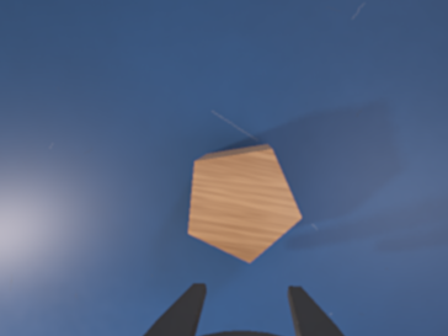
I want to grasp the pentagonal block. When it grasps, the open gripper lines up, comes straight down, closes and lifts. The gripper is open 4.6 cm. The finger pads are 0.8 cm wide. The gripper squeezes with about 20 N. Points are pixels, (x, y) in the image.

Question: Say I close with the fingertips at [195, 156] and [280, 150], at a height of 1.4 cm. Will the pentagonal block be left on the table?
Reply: No.
